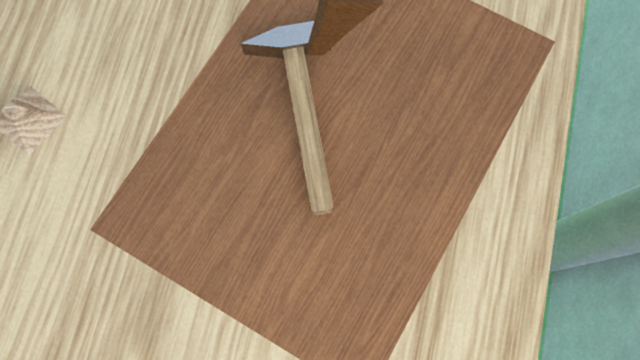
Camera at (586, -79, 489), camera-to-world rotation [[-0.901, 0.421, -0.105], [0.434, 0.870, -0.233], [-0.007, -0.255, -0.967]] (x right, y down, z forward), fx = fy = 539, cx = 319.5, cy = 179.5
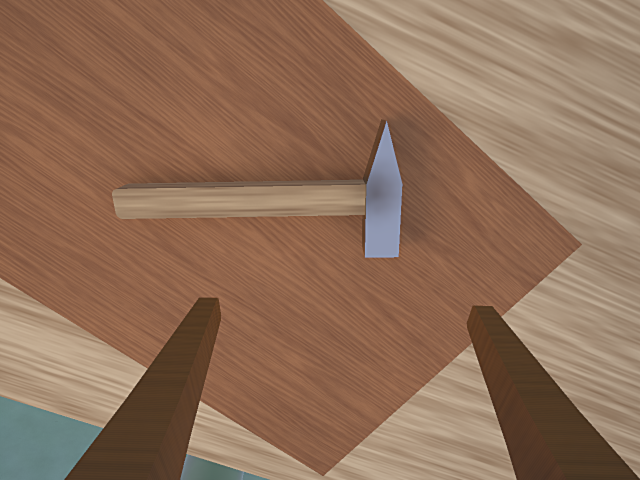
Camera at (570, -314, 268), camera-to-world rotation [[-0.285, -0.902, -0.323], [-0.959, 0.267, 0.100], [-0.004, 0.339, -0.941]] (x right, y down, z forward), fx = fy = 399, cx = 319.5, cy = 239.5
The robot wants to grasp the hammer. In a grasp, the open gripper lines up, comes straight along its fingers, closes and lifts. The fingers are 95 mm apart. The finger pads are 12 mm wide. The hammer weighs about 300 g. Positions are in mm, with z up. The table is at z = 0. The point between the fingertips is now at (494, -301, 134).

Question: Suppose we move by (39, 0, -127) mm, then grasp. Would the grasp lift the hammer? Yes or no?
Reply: No

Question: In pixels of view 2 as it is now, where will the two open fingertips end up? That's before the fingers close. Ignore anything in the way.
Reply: (244, 157) and (391, 162)

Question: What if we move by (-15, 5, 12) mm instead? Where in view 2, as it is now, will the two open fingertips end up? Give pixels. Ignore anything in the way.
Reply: (215, 361) and (474, 369)

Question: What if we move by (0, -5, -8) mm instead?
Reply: (237, 293) and (476, 300)

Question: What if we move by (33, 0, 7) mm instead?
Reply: (178, 233) and (461, 242)

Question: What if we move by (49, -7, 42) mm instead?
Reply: (127, 212) and (525, 224)
